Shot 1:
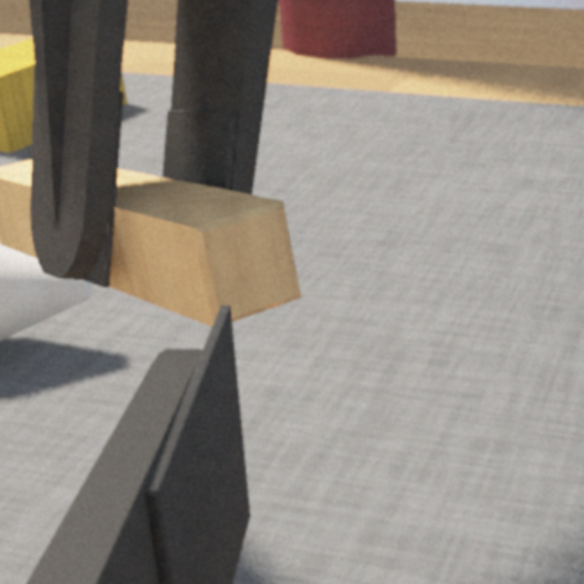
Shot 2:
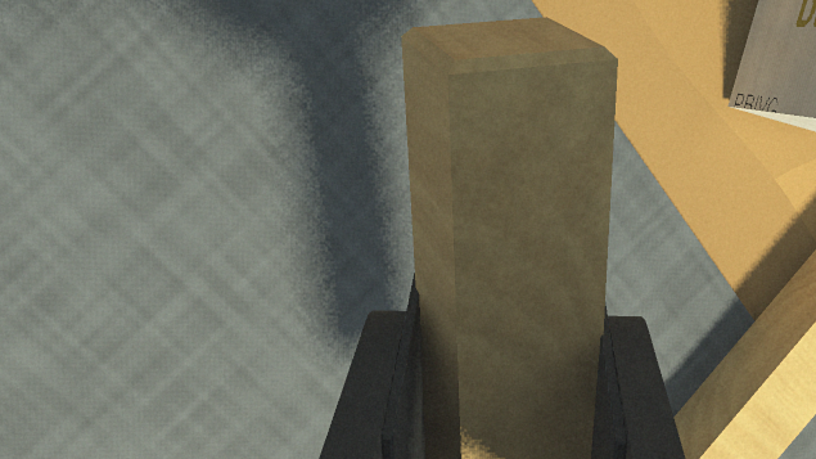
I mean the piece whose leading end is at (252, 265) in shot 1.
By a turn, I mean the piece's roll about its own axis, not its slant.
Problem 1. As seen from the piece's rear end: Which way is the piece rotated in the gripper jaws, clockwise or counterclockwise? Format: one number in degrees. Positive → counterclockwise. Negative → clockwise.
-20.3

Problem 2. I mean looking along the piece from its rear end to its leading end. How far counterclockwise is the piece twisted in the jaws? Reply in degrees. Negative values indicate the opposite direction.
-20.3

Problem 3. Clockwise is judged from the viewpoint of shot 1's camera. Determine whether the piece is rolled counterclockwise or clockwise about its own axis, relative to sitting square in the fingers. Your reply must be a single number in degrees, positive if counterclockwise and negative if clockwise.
20.3
